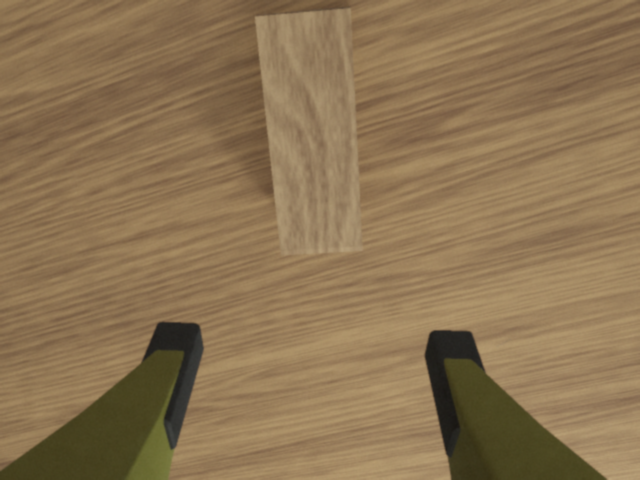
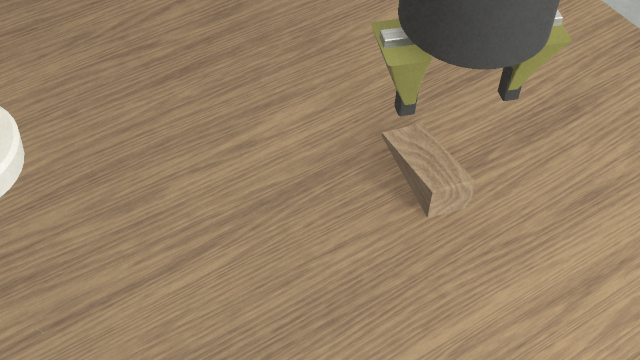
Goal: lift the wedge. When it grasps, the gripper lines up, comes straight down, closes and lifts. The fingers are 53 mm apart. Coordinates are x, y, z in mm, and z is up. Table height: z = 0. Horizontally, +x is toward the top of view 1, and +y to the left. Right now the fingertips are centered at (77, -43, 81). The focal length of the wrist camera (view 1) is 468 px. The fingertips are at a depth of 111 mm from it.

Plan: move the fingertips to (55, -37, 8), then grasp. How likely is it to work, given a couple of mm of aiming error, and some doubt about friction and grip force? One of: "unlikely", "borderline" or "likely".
unlikely

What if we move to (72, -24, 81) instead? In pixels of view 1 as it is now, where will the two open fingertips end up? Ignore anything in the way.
(129, 352) and (347, 358)
